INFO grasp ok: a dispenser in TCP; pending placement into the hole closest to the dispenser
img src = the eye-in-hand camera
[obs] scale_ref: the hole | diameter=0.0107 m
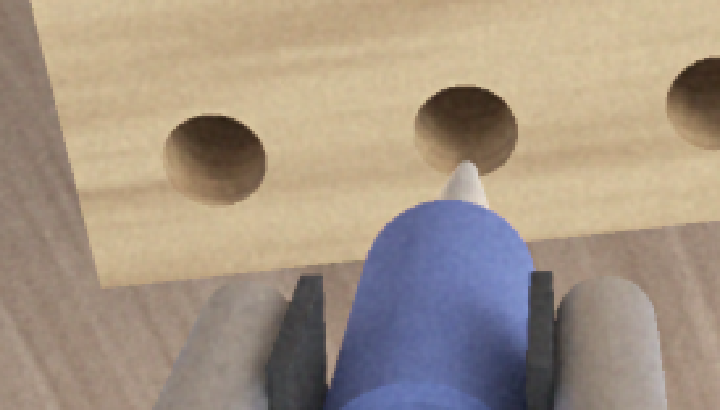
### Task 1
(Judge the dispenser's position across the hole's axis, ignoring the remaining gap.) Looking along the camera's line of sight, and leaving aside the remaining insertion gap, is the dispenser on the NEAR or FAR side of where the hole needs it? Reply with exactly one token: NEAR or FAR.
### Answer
NEAR
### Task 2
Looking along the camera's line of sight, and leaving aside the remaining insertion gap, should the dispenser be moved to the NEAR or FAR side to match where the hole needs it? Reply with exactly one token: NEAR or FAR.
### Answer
FAR
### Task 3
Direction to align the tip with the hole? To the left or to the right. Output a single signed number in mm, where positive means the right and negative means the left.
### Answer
0
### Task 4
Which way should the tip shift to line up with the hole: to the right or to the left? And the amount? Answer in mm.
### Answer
0 mm
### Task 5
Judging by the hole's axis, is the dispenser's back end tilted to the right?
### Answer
no
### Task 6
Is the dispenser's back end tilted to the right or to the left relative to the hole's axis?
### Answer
left
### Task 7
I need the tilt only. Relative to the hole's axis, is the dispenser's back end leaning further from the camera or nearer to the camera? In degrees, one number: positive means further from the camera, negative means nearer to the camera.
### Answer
-15
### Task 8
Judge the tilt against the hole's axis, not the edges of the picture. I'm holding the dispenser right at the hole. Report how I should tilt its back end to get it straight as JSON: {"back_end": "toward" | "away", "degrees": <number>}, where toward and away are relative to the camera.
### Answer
{"back_end": "away", "degrees": 15}
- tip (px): (466, 171)
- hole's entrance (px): (465, 132)
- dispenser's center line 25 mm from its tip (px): (456, 234)
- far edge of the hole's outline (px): (464, 178)
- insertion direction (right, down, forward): [-0.02, -0.53, 0.85]
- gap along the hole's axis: 11 mm
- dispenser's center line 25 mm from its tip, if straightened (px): (463, 304)
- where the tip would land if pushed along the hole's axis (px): (467, 120)
